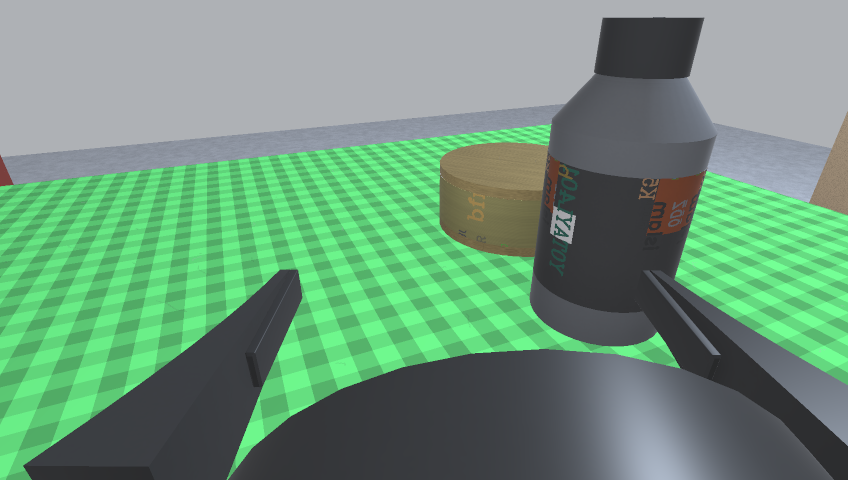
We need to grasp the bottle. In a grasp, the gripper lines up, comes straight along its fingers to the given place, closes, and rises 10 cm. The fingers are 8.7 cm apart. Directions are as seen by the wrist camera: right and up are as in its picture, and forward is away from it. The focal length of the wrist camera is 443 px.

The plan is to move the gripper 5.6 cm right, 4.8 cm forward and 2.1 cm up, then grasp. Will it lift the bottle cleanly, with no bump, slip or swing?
Yes.
